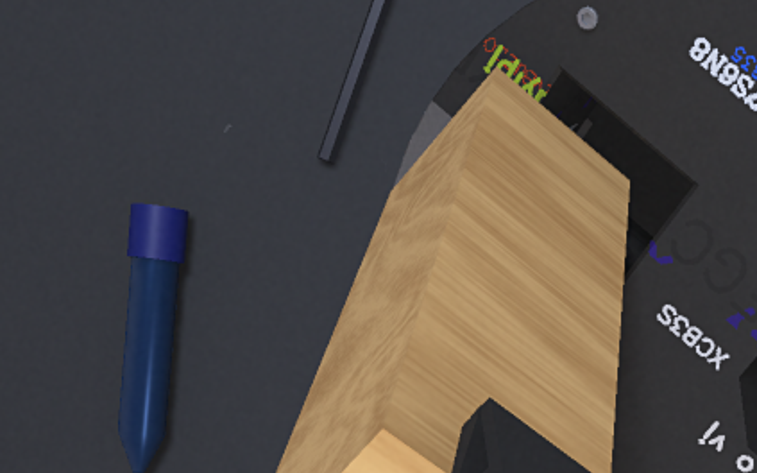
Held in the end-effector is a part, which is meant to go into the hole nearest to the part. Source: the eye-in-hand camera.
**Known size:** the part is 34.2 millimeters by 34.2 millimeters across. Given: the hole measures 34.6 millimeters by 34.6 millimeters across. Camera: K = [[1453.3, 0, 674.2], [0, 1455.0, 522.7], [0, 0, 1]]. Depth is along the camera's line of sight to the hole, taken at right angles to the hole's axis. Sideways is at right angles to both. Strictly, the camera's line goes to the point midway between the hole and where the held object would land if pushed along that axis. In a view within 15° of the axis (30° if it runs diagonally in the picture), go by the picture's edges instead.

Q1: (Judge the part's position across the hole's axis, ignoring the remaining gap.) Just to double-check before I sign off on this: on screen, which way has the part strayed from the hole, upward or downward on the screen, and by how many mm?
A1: Upward, 8 mm

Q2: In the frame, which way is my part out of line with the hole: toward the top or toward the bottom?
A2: top

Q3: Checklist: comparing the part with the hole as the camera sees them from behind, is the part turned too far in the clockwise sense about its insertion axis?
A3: Yes

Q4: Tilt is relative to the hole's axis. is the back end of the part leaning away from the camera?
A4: no

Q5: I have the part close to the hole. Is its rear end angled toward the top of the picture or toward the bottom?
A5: Bottom

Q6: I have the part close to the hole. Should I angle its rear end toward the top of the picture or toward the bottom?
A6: Top

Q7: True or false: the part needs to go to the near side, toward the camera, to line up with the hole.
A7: True

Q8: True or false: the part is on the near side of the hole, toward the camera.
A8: False

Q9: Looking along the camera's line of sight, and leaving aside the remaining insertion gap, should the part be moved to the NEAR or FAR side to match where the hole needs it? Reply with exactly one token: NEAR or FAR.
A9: NEAR
